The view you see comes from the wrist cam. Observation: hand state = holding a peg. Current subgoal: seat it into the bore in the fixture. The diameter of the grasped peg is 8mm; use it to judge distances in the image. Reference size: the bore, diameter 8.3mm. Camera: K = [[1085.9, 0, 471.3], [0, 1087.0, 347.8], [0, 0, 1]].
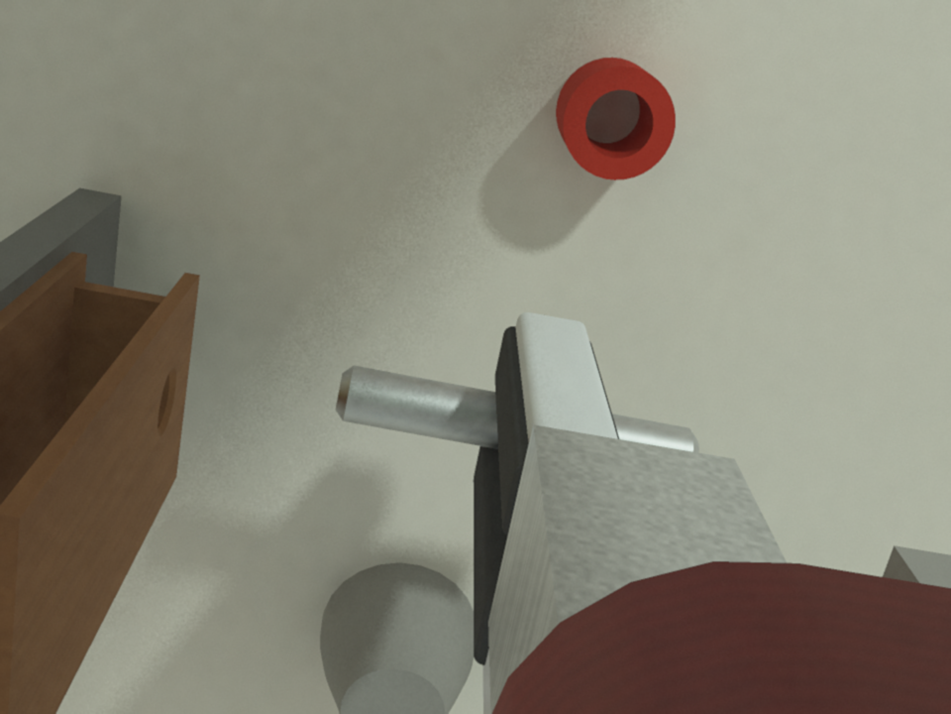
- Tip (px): x=338, y=391
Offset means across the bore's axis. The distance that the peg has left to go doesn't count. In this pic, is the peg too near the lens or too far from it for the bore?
Too near
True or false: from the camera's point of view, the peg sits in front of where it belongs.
True
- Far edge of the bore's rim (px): x=172, y=401
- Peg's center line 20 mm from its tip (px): x=478, y=417
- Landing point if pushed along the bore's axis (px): x=172, y=362
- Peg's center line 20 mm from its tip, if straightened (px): x=478, y=416
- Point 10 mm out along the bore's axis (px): x=238, y=413
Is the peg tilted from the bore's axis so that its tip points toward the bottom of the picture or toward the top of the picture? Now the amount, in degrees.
0 degrees
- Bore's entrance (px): x=167, y=401
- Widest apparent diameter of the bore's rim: 59 px
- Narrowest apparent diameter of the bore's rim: 11 px
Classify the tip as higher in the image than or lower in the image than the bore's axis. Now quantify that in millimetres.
Higher, 5 mm
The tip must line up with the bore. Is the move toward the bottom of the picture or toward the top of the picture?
Down
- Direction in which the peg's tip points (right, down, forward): [-0.98, -0.19, -0.11]
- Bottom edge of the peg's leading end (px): x=335, y=409
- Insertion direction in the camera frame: [-0.98, -0.18, -0.08]
